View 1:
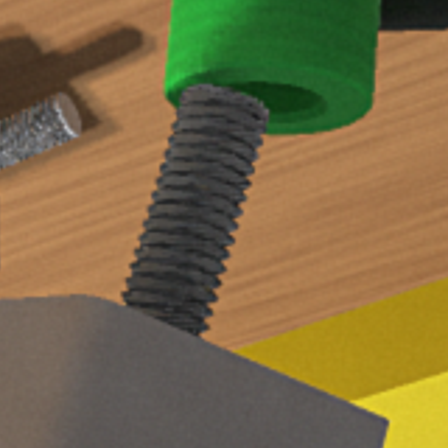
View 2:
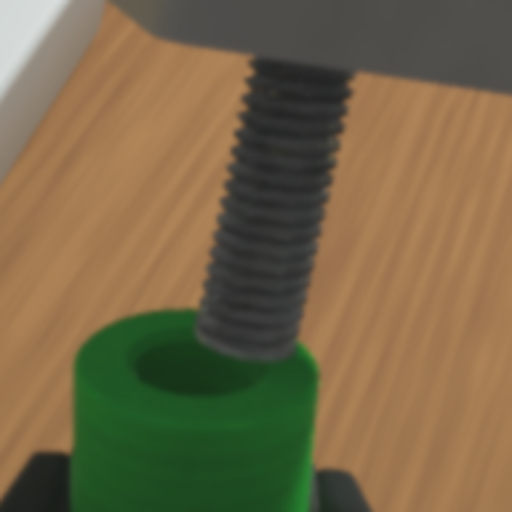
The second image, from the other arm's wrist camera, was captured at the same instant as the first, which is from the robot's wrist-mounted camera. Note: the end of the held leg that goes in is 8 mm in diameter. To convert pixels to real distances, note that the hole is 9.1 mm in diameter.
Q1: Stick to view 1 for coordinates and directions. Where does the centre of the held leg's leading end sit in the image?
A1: (226, 103)
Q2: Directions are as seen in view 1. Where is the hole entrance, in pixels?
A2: (266, 103)
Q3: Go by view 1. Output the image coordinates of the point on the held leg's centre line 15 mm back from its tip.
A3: (178, 266)
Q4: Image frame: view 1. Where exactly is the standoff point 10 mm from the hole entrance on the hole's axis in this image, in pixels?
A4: (257, 214)
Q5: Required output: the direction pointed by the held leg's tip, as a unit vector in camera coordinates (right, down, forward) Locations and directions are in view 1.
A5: [0.29, -0.93, 0.22]
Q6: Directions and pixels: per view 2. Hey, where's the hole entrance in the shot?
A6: (197, 360)
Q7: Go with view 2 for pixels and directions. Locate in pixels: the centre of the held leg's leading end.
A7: (243, 342)
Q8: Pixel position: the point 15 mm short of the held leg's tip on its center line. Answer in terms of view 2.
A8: (285, 147)
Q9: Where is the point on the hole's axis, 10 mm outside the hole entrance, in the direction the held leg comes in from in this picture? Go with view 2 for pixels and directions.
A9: (203, 234)
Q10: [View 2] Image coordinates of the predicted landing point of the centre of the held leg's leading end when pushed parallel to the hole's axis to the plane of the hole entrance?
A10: (243, 351)
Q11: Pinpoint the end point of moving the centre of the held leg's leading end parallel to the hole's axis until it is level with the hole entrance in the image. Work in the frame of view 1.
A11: (227, 94)
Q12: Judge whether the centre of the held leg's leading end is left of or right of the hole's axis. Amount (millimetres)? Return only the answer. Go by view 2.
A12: 3.4 mm right
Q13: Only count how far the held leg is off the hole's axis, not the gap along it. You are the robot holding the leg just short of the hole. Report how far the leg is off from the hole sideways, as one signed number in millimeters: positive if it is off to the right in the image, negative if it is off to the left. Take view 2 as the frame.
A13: +3.4 mm
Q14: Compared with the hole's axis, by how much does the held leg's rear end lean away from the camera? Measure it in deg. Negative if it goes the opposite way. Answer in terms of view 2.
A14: 7.2
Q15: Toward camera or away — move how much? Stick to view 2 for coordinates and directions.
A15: 1.7 mm toward the camera.
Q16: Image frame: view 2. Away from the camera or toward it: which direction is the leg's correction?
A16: Toward the camera.
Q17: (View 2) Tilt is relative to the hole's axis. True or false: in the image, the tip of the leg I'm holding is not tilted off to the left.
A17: False
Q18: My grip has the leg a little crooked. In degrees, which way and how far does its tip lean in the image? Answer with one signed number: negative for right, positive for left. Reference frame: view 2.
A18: 8.0°
